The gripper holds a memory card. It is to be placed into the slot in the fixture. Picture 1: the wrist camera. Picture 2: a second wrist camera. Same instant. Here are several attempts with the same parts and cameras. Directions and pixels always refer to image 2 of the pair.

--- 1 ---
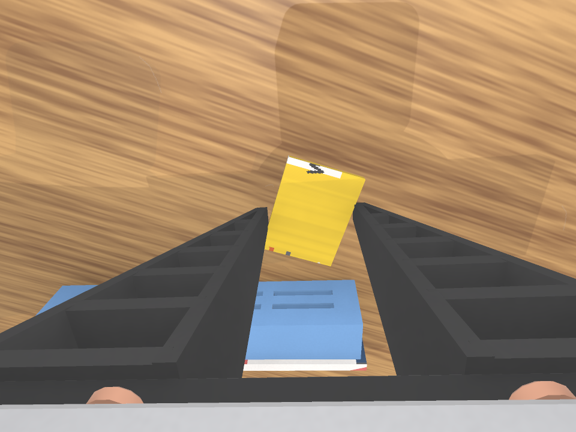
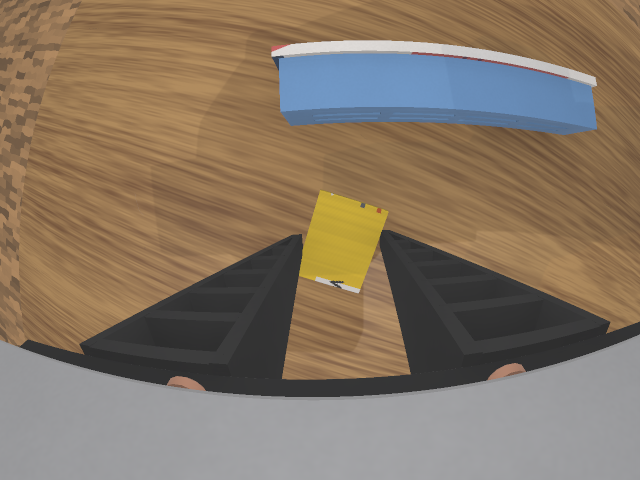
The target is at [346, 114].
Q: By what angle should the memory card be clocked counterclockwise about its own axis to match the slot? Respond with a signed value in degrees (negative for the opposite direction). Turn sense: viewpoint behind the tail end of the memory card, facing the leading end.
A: -1
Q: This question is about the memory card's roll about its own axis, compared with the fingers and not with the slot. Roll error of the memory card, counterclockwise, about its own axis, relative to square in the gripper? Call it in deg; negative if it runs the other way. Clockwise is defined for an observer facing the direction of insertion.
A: 1
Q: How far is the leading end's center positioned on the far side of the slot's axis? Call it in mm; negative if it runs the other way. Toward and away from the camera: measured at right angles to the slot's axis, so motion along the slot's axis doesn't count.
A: -7.7
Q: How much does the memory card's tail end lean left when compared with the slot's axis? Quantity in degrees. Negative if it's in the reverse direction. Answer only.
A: 20
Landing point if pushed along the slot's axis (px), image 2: [350, 108]
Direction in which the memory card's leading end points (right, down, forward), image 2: [0.28, -0.91, -0.30]
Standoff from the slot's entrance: 31.2 mm

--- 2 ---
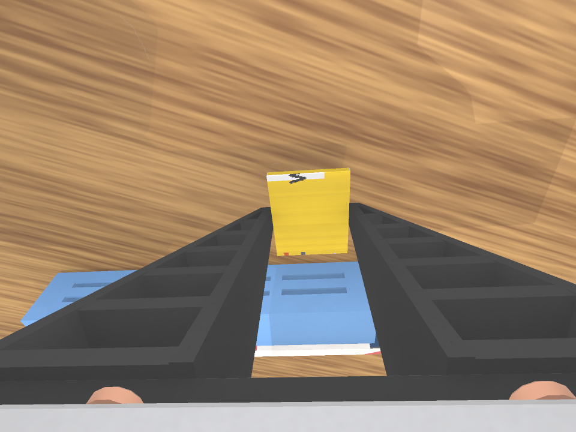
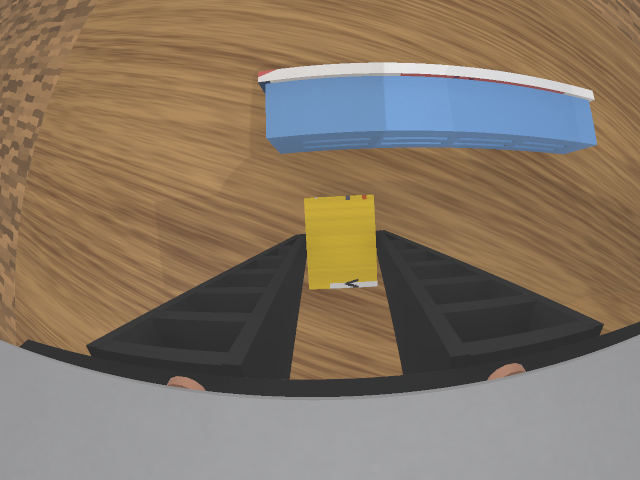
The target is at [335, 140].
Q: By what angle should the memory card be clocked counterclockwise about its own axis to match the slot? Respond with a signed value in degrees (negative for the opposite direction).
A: 0
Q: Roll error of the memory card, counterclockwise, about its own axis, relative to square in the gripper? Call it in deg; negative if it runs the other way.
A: 0
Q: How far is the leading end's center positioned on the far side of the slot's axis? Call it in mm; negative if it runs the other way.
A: 0.0
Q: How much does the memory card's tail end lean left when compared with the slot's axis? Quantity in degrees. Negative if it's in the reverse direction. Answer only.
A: 0
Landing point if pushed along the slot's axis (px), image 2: [335, 140]
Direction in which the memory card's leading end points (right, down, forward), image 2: [-0.05, -1.00, -0.06]
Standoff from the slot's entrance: 20.0 mm

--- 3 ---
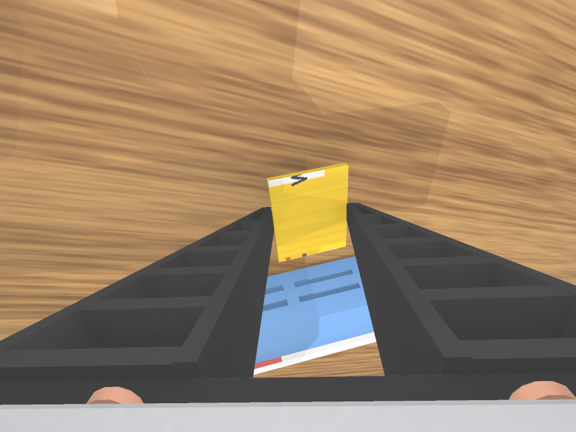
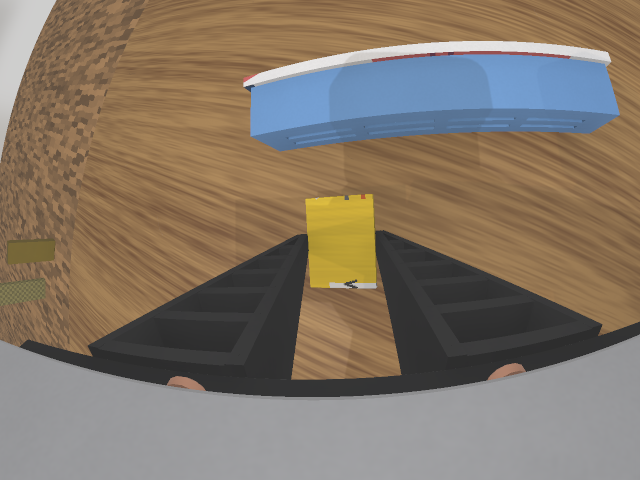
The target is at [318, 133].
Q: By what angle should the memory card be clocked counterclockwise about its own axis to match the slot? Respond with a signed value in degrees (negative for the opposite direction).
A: -1
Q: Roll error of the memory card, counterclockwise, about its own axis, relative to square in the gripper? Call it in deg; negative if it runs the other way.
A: 16
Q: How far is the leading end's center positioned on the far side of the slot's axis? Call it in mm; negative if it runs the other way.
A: -1.7
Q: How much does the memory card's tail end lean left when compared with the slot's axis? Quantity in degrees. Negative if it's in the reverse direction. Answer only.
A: 0
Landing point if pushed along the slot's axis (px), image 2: [334, 131]
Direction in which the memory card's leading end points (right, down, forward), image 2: [-0.05, -1.00, -0.06]
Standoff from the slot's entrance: 23.7 mm

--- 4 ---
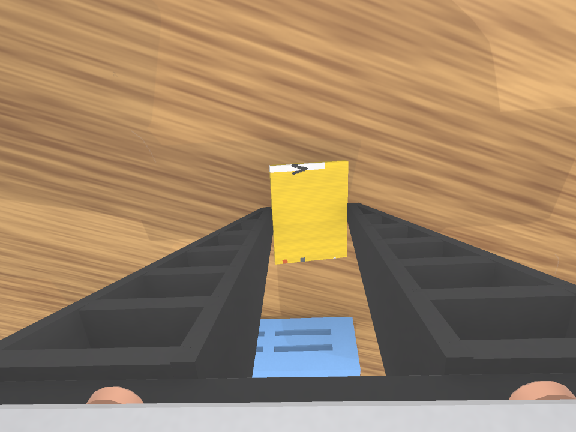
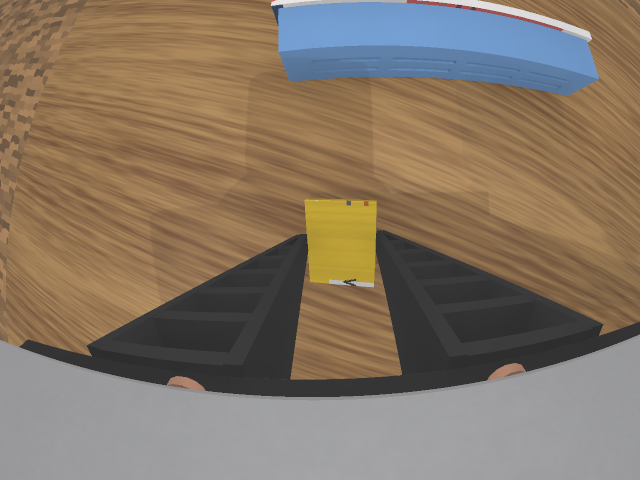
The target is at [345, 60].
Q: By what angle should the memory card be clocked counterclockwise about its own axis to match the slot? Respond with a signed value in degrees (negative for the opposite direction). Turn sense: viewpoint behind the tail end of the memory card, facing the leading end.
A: -11
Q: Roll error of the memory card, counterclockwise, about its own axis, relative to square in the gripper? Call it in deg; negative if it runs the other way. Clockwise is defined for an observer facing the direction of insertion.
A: 12
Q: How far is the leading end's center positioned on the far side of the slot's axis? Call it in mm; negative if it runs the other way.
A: 0.3
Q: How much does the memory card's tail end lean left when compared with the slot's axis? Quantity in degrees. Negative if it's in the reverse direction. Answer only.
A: 2
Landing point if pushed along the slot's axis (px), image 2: [331, 61]
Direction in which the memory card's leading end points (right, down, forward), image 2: [-0.05, -0.92, -0.39]
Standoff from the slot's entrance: 51.0 mm

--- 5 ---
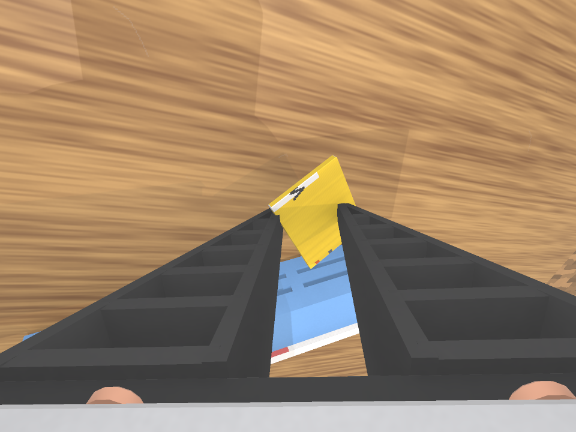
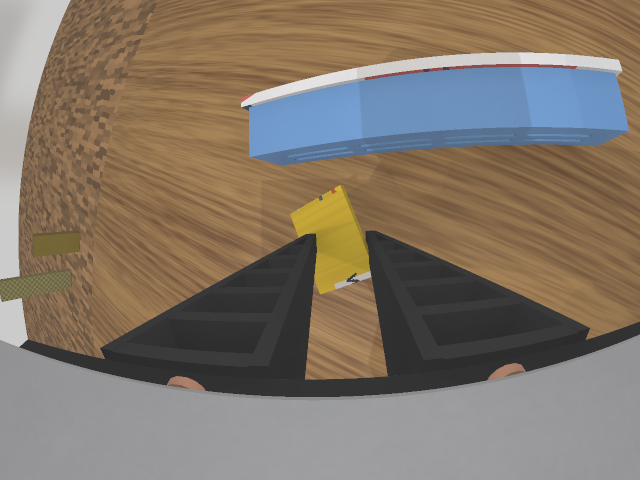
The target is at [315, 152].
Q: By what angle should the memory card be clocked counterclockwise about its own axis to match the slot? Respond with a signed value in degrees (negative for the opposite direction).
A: -12
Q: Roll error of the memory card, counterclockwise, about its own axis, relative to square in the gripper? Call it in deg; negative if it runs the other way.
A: 33
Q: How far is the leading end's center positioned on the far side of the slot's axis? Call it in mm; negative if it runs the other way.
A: -2.5
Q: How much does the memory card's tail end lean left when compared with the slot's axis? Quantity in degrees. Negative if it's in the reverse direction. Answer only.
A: -18
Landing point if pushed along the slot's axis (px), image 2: [312, 150]
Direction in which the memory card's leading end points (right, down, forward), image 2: [-0.35, -0.93, 0.12]
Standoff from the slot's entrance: 17.9 mm
